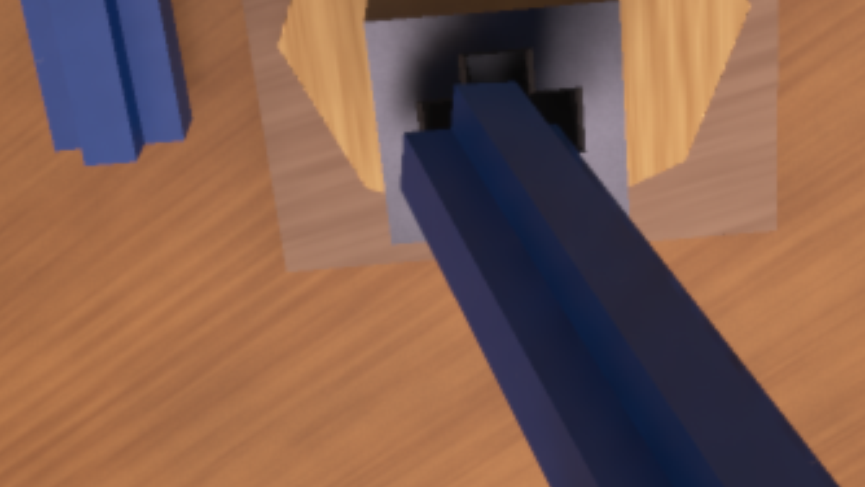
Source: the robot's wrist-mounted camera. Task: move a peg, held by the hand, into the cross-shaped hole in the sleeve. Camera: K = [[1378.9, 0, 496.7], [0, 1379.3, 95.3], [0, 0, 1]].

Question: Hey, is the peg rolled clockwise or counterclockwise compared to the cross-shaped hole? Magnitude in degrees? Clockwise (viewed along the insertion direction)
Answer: 9.4 degrees clockwise
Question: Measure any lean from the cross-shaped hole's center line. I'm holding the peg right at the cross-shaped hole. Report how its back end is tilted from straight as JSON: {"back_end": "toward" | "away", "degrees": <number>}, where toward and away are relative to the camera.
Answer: {"back_end": "away", "degrees": 1.8}
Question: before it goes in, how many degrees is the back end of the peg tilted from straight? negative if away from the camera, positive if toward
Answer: -1.8°
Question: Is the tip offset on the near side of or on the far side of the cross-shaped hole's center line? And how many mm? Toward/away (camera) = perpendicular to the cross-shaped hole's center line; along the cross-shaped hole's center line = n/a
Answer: 0 mm
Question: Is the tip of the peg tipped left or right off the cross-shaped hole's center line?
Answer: left
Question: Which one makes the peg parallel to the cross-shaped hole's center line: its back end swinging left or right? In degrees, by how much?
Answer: 15.0 degrees left
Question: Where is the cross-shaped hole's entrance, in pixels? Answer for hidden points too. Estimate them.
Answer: [501, 127]
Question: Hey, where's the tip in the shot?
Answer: [478, 155]
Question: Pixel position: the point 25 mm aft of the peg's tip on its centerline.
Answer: [526, 231]
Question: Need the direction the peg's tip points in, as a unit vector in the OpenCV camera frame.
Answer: [-0.29, -0.41, 0.87]
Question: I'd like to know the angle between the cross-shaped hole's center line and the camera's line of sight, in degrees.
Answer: 25.7
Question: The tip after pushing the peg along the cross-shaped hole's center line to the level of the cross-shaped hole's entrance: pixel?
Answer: [477, 129]
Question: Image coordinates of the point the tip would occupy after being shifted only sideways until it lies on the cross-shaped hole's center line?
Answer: [503, 153]
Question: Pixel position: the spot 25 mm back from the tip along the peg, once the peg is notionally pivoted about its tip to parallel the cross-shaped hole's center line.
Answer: [482, 232]
